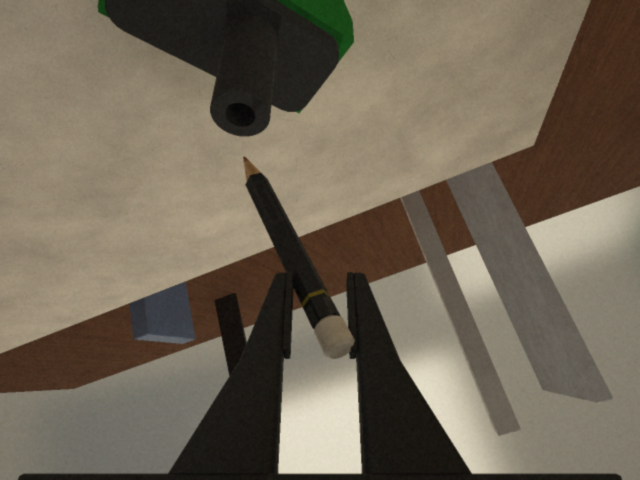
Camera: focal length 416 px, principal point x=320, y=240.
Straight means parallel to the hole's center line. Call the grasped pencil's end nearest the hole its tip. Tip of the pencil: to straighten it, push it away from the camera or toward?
Toward

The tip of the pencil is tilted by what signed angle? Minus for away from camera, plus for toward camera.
-16°

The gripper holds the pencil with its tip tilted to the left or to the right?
The tip is tilted to the left.

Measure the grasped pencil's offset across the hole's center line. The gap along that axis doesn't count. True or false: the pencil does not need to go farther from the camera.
True

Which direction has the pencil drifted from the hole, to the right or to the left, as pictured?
It has drifted to the right.

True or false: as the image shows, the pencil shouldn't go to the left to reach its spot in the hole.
False

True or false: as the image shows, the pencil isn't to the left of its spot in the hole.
True
